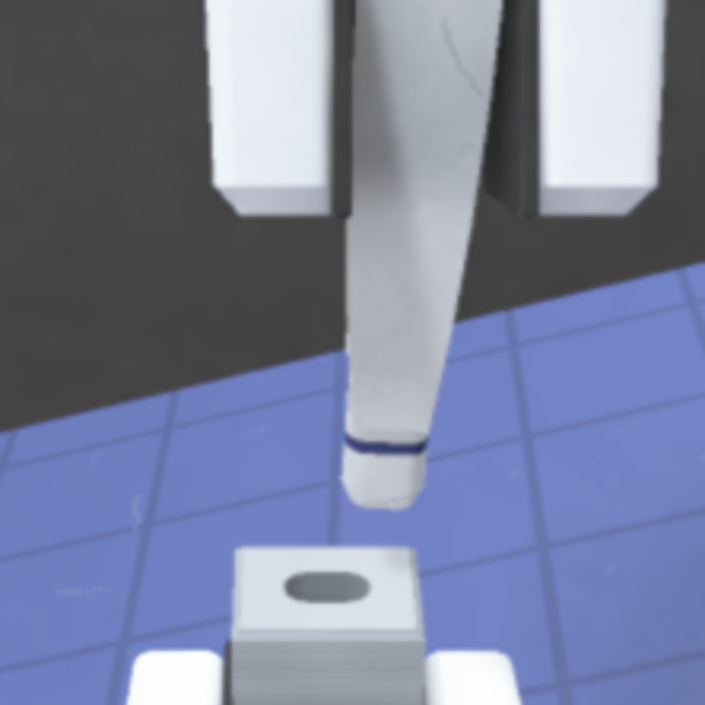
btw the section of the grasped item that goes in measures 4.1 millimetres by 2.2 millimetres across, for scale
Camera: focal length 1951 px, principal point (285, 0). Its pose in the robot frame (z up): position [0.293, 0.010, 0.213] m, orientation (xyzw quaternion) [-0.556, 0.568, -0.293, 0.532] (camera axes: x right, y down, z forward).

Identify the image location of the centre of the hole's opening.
(327, 587)
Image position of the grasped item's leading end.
(381, 498)
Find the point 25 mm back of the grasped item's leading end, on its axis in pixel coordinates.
(419, 39)
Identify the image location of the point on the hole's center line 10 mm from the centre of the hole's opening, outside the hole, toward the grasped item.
(328, 417)
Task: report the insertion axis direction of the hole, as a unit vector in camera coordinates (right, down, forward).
[0.00, 0.95, 0.33]
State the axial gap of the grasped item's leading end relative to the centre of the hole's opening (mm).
5.4 mm
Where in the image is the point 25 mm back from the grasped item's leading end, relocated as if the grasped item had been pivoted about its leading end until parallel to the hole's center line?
(390, 34)
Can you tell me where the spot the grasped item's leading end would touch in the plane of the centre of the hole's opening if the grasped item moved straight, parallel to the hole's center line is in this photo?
(379, 590)
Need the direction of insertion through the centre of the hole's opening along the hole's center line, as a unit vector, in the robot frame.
[0.00, 0.28, -0.96]
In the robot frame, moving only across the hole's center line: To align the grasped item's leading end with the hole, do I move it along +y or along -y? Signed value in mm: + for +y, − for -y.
+2.6
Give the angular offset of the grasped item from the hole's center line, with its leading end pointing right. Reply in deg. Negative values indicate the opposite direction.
-3.1
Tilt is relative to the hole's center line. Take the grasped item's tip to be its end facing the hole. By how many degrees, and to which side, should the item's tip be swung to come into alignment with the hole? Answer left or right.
3.1 degrees, right
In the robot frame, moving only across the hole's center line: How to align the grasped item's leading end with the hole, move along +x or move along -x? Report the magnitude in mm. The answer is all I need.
-x, 0.3 mm
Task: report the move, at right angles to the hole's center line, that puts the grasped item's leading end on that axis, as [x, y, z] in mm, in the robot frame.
[-0.3, 2.6, 0.8]
